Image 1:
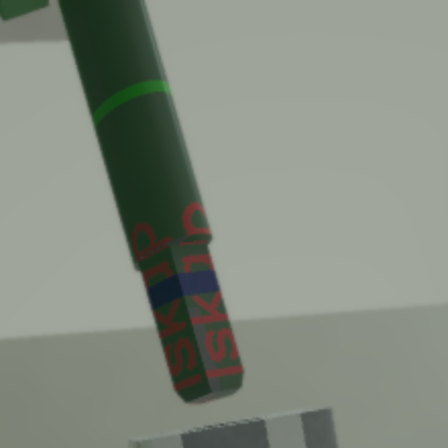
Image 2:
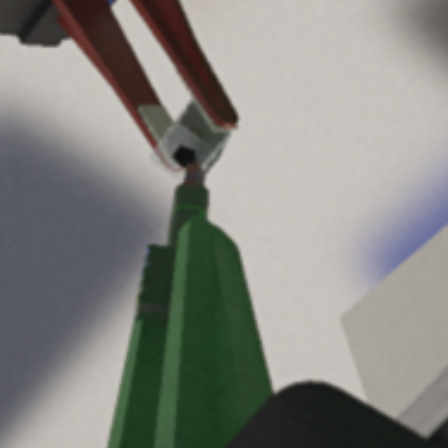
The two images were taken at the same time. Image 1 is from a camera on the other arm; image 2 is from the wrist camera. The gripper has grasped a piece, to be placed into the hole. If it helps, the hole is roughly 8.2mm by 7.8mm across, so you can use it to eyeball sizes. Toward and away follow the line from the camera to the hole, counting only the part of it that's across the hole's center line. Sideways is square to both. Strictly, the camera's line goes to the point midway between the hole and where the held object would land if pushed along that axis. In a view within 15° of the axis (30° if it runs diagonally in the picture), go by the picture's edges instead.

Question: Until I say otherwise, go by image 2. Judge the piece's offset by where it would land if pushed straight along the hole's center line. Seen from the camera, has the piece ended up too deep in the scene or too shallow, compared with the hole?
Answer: Too deep
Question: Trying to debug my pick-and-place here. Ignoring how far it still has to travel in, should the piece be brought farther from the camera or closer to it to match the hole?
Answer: Closer
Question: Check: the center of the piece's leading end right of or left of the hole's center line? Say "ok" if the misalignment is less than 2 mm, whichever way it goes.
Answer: Right
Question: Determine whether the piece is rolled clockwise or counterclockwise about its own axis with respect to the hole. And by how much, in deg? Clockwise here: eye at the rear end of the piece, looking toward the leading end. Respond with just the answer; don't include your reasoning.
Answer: Counterclockwise, 27 degrees
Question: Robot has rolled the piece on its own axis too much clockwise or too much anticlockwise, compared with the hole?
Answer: anticlockwise
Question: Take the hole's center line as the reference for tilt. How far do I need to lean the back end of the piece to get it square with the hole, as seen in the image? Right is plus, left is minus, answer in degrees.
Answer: -9°
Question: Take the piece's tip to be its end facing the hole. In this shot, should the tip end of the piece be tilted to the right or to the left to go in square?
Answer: It should be tilted to the right.
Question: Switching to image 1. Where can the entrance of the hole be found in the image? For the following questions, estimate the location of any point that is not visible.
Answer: x=224, y=424
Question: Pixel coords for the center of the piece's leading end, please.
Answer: x=214, y=396
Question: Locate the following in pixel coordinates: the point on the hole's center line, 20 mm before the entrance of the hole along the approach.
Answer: x=186, y=210
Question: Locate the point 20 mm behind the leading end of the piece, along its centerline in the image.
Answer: x=157, y=200
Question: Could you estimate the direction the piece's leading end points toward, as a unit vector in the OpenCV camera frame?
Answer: [0.28, 0.96, -0.02]
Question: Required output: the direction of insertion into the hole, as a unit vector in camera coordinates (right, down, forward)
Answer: [0.17, 0.98, 0.12]
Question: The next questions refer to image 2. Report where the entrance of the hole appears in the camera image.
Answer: x=184, y=157
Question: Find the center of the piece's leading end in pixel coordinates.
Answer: x=194, y=169
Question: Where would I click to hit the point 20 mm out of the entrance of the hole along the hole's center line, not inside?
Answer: x=168, y=185
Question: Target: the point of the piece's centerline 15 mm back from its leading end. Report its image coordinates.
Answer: x=192, y=192
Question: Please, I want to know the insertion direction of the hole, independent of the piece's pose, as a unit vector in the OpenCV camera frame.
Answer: [0.21, -0.43, 0.88]
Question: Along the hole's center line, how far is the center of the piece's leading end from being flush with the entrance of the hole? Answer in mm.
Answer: 2.7 mm
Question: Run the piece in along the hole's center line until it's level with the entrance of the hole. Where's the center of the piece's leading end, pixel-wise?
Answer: x=196, y=165
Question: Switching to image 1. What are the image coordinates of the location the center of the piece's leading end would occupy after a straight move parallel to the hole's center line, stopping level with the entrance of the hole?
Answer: x=219, y=424
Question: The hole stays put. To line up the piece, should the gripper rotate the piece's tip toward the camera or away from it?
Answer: Rotate the tip 8° away from the camera.
